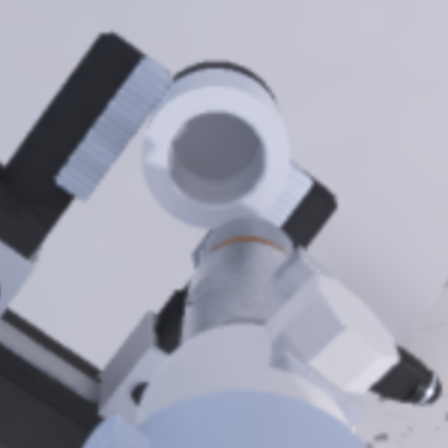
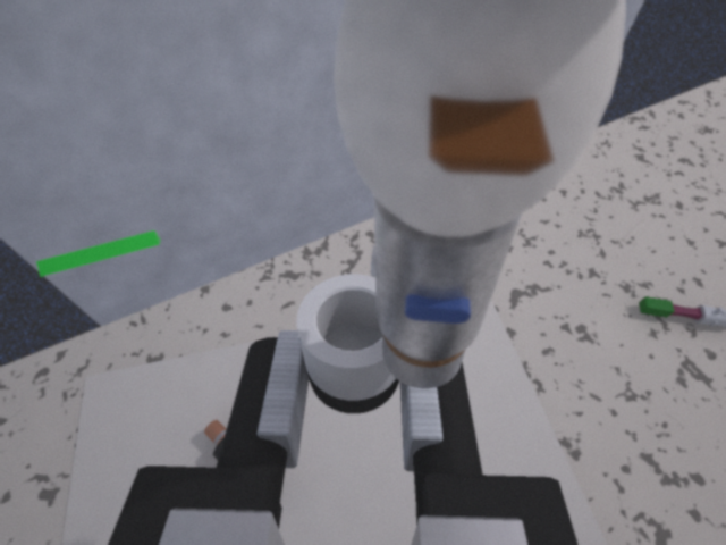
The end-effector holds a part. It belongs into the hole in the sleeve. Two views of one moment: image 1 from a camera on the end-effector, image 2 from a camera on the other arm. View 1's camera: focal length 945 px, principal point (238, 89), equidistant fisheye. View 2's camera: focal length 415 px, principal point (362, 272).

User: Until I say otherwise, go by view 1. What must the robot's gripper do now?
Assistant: Swing the part's back end 2° right, pivoting on its leading end. Move the part 4 mm left and 16 mm to the near side. Then guide it straight in.
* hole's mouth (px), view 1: (215, 159)
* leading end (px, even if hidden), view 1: (248, 259)
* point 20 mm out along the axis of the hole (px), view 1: (215, 199)
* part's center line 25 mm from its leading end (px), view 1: (247, 328)
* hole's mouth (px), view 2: (352, 317)
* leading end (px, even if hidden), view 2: (421, 352)
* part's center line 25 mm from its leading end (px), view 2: (434, 270)
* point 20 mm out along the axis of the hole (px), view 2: (349, 252)
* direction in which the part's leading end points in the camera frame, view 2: [0.03, 0.62, 0.78]
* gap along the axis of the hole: 3 mm
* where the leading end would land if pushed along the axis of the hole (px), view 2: (420, 359)
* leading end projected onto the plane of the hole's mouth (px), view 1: (247, 253)
